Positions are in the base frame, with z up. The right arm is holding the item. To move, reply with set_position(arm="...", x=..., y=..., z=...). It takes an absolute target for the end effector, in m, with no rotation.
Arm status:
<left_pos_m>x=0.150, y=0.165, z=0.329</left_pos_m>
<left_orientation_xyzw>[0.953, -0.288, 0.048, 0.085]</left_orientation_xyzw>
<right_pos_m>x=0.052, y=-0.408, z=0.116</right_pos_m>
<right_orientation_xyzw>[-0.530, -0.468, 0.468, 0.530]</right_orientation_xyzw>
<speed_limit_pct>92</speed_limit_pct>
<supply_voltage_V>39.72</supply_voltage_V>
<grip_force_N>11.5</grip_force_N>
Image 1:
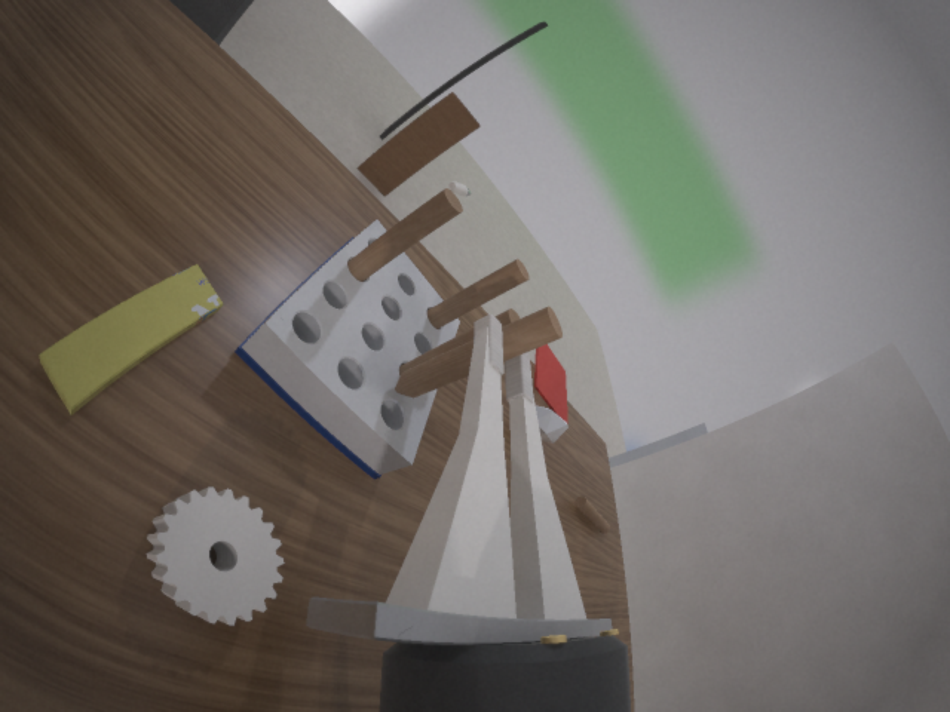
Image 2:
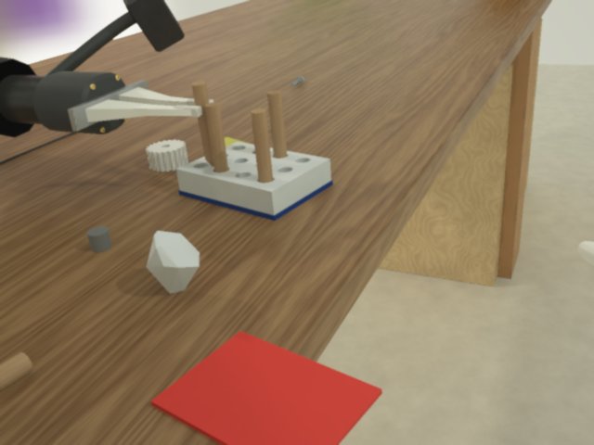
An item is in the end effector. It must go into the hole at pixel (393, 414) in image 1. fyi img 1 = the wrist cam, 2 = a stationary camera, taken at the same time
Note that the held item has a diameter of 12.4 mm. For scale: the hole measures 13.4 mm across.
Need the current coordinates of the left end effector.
x=0.150, y=0.165, z=0.329
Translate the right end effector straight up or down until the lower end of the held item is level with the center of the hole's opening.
set_position(arm="right", x=0.052, y=-0.408, z=0.116)
